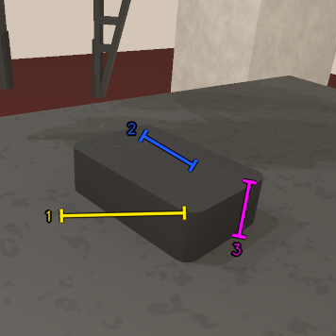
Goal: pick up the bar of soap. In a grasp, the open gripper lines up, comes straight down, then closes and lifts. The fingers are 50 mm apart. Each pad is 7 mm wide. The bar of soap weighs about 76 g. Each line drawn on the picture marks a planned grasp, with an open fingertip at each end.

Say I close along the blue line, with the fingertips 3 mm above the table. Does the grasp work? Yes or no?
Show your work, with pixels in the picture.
Open fingertips: (143, 135) and (193, 165)
Way in: clear.
Between the pads: nothing. They close 11 mm to the side of it.
Answer: No
